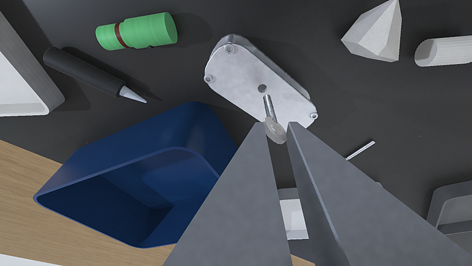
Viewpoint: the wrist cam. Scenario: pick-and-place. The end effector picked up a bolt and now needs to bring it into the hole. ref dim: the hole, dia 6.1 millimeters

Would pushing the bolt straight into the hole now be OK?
No. Shift the bolt 2.0 mm left and 2.7 mm to the near side. Then guide it straight in.
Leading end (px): (266, 97)
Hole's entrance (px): (262, 88)
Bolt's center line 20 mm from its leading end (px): (271, 116)
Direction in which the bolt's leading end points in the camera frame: [-0.01, -0.65, 0.76]
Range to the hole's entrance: 12.6 cm
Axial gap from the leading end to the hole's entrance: 7.5 mm
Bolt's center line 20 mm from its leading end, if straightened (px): (270, 116)
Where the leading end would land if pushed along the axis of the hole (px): (265, 91)
